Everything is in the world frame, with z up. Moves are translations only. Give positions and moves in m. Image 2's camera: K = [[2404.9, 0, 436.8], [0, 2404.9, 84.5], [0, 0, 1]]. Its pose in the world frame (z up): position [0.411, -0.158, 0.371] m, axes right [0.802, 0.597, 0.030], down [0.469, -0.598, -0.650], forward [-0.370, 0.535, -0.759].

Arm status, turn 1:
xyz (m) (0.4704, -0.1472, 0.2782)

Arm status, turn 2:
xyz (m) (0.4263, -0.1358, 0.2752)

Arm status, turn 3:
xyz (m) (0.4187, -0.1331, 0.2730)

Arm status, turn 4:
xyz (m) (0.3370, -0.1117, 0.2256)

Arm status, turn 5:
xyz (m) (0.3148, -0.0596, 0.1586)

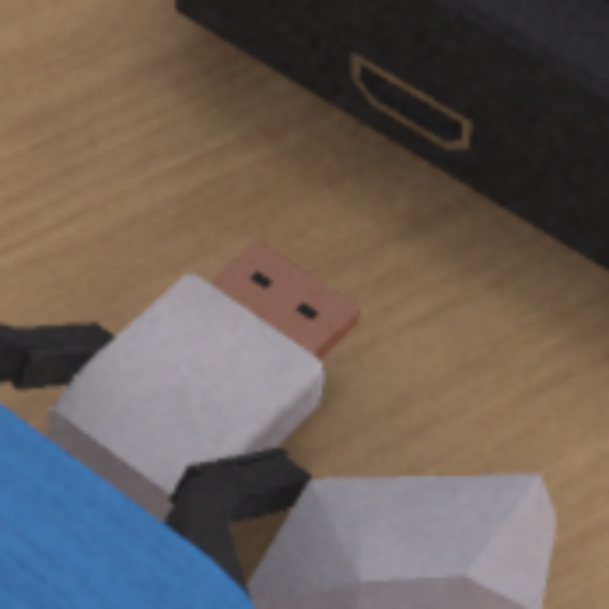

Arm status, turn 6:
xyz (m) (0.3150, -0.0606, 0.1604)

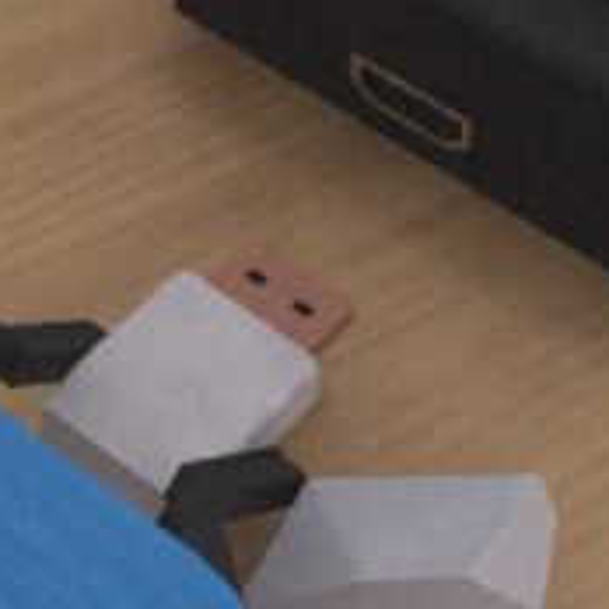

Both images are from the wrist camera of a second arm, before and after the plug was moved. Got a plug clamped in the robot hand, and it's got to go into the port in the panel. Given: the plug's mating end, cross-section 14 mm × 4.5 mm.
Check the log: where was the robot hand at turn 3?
(0.4187, -0.1331, 0.2730)
